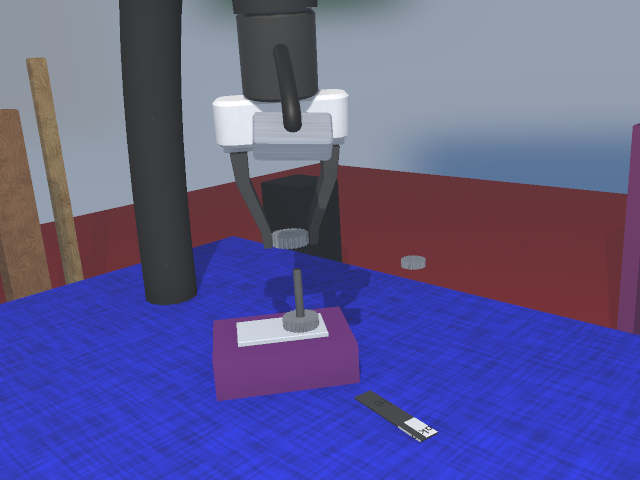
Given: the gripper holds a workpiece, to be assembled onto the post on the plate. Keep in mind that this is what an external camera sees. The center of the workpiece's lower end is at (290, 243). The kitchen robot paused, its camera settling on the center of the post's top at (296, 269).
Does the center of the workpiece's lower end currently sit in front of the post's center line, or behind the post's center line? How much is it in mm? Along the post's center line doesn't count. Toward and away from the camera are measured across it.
Unclear from this view: somewhere between 7 mm in front and 7 mm behind. A closer look or another angle would help.
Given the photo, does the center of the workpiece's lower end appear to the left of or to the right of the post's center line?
Left
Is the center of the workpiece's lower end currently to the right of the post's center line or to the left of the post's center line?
Left
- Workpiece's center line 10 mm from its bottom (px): (289, 234)
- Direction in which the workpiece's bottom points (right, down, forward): [0.06, 0.96, 0.28]
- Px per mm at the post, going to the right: 1.0
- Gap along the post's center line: 29 mm
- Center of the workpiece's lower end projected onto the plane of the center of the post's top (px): (292, 270)
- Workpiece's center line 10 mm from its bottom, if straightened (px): (289, 234)
